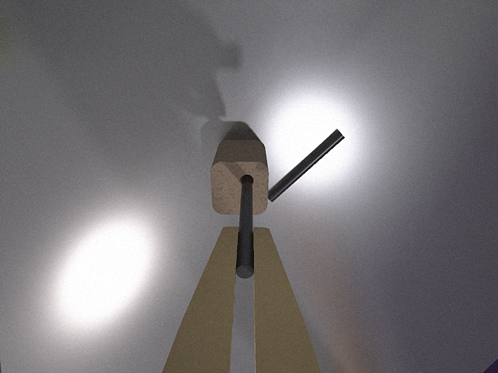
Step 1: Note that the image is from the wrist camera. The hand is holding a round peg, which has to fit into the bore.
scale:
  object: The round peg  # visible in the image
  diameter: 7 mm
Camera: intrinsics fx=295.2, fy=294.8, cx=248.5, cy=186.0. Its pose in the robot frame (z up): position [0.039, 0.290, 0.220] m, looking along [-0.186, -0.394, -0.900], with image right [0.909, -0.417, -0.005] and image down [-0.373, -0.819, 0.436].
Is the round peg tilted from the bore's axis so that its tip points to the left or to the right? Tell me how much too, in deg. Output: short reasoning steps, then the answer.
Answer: Tip at [247, 187]
50 mm back along its center line: [245, 233]
If it were straight, that would be at [245, 233]
The difference has a component of 0.0 px to the left
At about 2.12 px/mm, that's 0.0 / 2.12 = 0.0 mm
Its tail end leans asin(0.0 / 50) = 0° that way
Final answer: 0°
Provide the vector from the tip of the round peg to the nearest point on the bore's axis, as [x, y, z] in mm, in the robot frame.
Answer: [0.3, 0.6, 0.0]
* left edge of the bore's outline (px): [240, 180]
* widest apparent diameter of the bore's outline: 13 px
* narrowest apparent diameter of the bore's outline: 12 px
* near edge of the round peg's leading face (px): [247, 182]
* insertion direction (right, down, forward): [0.01, -0.44, 0.90]
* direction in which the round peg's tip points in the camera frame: [0.01, -0.44, 0.90]
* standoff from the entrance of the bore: 8.0 mm
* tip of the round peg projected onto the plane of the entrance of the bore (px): [247, 181]
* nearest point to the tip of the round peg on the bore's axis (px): [247, 186]
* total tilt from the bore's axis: 0°
